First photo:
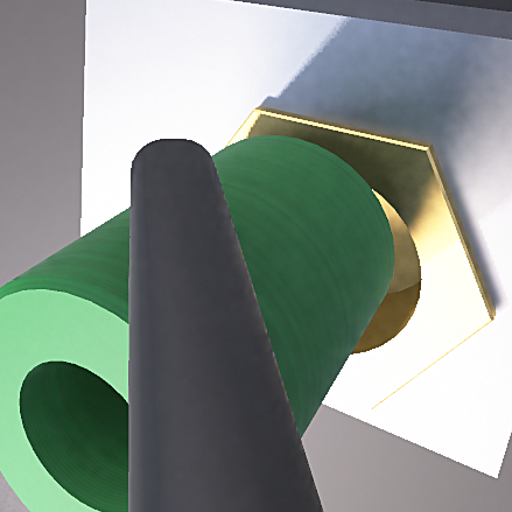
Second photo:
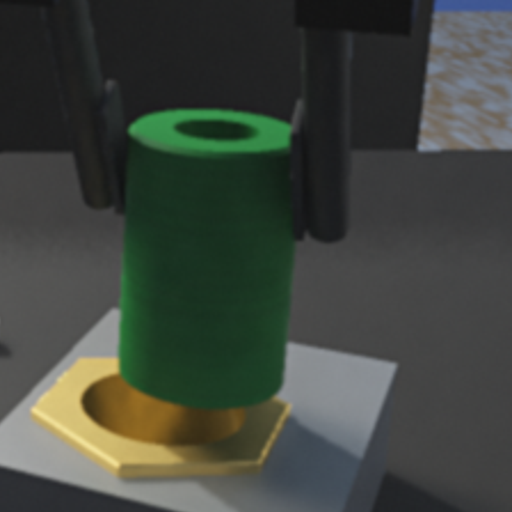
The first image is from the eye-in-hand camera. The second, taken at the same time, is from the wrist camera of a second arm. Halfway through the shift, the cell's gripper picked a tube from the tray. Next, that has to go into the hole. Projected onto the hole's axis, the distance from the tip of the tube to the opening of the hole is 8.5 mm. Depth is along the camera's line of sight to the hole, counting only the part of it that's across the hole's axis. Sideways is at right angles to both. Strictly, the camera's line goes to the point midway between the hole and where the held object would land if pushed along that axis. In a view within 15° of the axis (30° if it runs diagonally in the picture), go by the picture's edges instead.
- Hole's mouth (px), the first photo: (313, 262)
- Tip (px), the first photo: (282, 239)
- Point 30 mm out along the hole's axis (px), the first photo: (242, 346)
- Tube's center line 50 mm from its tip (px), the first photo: (112, 410)
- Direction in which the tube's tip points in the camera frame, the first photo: [0.55, -0.28, 0.79]
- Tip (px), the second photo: (199, 371)
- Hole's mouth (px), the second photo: (162, 405)
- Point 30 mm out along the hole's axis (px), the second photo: (169, 279)
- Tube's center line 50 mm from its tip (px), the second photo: (214, 153)
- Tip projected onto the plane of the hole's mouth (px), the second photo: (197, 406)
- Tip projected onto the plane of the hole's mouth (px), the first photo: (300, 221)
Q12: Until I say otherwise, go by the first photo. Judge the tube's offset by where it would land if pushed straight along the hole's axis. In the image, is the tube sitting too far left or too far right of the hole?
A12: Left
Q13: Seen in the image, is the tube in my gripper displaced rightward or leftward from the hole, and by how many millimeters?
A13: Leftward, 6 mm
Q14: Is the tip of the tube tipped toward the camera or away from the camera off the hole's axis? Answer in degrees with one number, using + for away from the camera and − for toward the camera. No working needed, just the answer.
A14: 0
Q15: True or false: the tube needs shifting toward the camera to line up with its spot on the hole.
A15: False
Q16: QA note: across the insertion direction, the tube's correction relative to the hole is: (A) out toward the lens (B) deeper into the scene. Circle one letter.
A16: B
